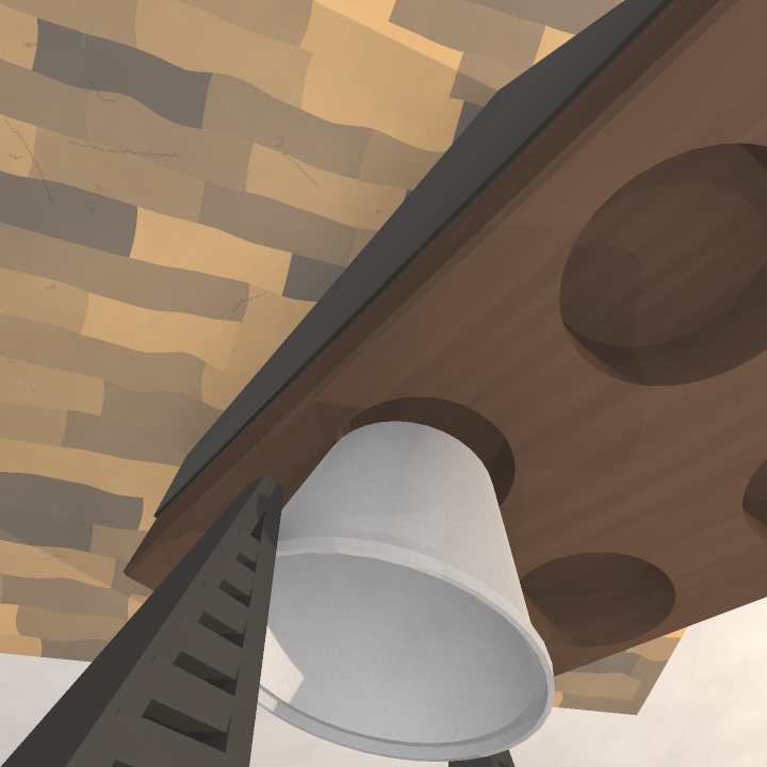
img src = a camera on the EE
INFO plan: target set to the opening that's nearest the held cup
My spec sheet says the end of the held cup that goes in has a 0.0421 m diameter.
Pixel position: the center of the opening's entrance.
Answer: (420,472)

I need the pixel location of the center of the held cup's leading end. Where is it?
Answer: (405,492)

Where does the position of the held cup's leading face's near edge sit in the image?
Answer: (408,422)

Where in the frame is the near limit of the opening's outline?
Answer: (425,397)

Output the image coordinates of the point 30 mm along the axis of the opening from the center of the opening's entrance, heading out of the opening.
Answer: (416,580)

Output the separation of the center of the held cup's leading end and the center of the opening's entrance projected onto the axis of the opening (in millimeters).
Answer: 4.2 mm

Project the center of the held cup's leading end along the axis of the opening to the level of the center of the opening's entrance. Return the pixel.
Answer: (406,480)

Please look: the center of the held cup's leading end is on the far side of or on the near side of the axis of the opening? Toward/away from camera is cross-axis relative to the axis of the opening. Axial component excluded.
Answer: Far side

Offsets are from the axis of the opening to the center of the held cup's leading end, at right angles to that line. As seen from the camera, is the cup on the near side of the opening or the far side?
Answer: far

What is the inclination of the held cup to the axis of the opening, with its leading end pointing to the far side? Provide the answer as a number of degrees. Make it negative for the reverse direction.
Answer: 2

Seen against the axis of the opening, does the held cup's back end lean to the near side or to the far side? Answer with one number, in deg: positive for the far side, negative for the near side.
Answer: -2

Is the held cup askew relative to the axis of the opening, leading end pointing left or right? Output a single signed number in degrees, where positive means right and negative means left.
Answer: 6

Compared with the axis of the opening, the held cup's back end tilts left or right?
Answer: Left

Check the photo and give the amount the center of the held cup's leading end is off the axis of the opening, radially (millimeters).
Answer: 4.4 mm
